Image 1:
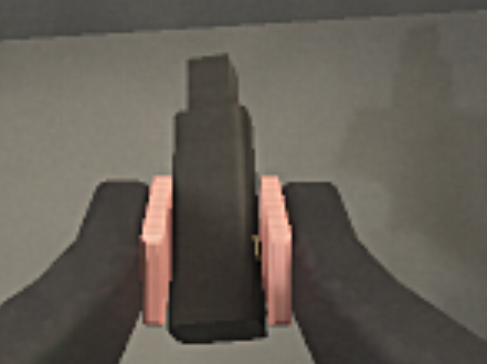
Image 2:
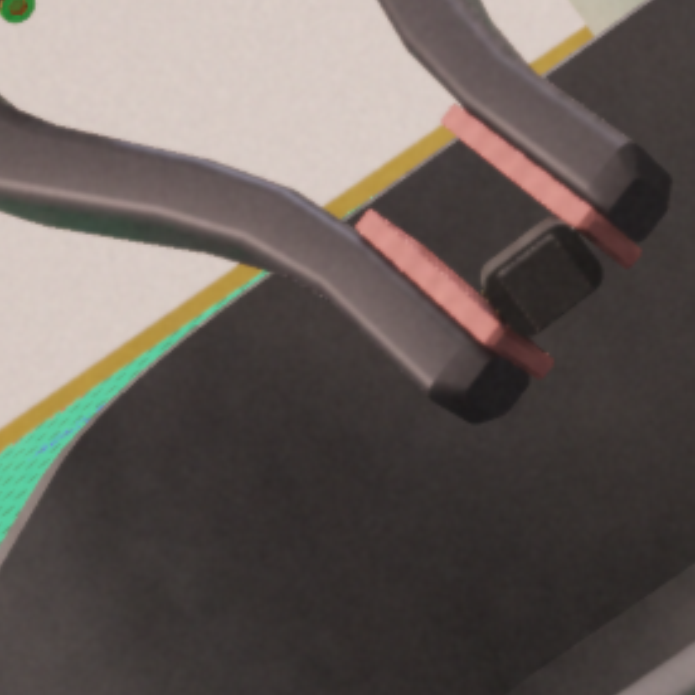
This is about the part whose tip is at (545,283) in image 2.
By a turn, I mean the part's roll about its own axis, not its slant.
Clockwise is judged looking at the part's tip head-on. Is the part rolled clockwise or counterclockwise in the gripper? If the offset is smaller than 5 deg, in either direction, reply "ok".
Clockwise
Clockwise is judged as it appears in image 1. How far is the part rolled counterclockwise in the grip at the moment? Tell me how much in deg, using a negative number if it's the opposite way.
14
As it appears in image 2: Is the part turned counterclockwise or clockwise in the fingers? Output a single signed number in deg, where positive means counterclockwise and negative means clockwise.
-14
